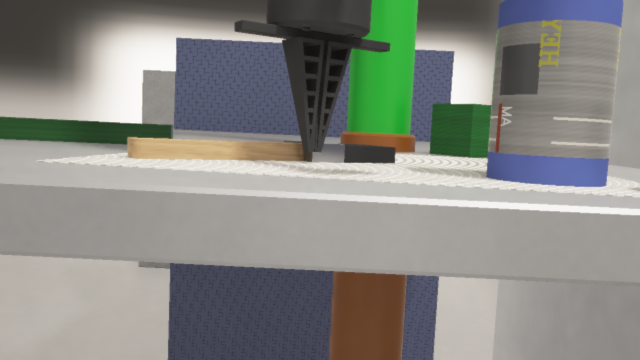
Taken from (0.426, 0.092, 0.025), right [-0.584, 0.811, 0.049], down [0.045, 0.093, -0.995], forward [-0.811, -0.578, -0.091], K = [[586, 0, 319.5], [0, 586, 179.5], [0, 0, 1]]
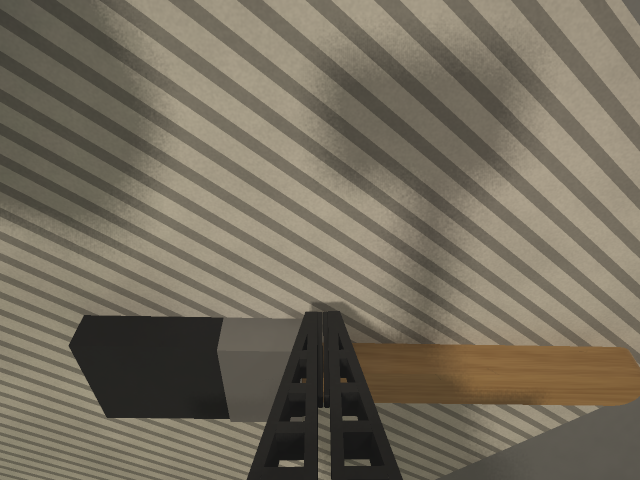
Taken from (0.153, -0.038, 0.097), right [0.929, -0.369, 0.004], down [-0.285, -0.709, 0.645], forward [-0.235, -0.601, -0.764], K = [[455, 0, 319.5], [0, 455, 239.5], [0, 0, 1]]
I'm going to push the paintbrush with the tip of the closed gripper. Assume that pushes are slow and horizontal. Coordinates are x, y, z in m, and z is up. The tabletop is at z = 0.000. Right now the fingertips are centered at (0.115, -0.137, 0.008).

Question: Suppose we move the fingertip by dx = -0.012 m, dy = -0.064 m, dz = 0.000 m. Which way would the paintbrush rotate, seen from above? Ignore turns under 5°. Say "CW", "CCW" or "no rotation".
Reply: CW

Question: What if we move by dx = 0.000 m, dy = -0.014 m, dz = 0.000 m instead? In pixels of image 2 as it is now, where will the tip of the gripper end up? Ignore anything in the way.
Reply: (338, 343)

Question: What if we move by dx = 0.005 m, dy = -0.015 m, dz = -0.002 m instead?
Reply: (353, 338)

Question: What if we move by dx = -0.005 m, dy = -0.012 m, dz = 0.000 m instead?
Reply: (322, 343)

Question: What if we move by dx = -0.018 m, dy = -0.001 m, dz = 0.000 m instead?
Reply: (271, 334)
